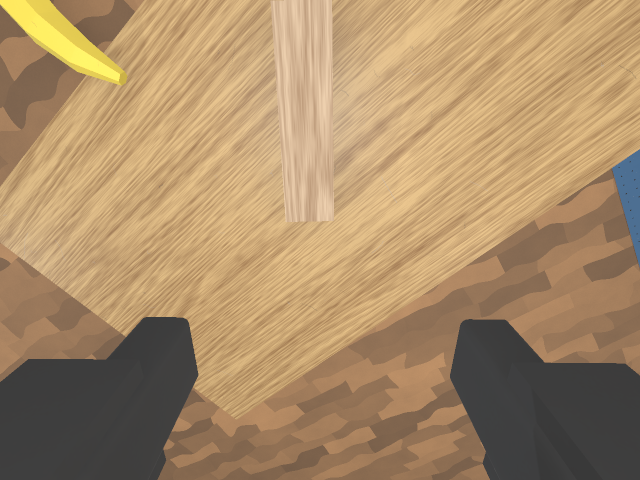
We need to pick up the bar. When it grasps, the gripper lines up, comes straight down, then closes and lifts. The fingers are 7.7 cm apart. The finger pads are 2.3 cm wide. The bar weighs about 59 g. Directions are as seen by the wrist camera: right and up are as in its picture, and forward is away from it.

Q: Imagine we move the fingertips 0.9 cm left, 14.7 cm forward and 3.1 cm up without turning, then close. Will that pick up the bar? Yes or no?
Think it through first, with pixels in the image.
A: Open fingertips: (260, 242) and (360, 242)
Their height above the table: 1.1 cm
Way in: clear.
Between the pads: nothing. They close 0.9 cm to the side of it.
Answer: No

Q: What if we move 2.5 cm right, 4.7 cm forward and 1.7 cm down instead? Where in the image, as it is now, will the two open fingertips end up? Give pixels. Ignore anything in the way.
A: (292, 350) and (465, 351)

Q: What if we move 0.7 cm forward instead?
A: (203, 341) and (444, 343)

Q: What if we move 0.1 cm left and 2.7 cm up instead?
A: (189, 257) and (449, 258)

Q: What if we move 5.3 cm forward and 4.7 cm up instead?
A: (240, 207) and (405, 208)
